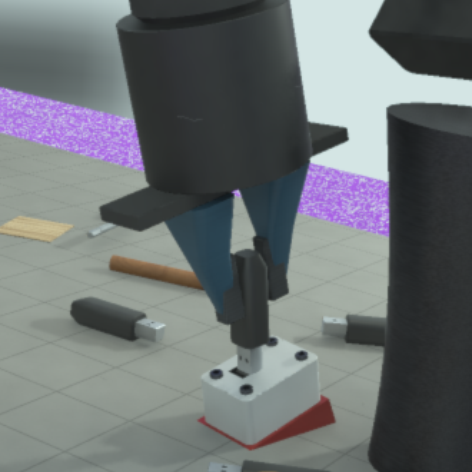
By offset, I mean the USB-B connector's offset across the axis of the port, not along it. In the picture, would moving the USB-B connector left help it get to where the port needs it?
Yes
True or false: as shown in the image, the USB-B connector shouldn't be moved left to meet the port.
False
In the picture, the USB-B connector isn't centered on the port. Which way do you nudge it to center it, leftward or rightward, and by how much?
Leftward, 3.4 mm
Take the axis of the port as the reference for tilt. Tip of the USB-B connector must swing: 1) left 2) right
2
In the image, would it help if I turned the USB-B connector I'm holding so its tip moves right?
Yes
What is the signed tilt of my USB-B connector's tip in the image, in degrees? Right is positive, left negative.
-3°
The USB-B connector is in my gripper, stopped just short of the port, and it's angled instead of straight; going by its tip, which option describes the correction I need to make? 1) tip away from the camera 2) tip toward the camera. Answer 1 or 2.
1
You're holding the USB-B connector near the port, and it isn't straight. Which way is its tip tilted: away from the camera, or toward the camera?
toward
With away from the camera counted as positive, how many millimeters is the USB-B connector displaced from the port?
-5.2 mm
